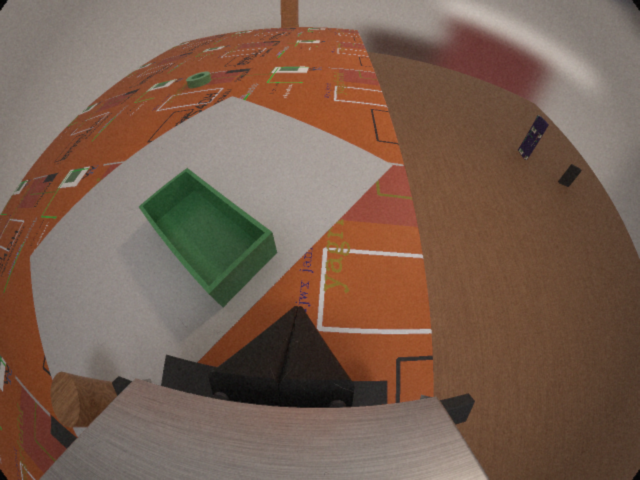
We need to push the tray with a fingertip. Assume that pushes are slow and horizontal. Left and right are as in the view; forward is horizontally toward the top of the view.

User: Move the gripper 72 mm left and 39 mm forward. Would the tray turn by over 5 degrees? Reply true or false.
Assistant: true

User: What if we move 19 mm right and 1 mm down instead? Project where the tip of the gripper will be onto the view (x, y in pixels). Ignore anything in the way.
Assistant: (326, 314)

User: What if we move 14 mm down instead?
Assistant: (299, 319)

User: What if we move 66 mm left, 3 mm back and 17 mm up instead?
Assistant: (196, 304)
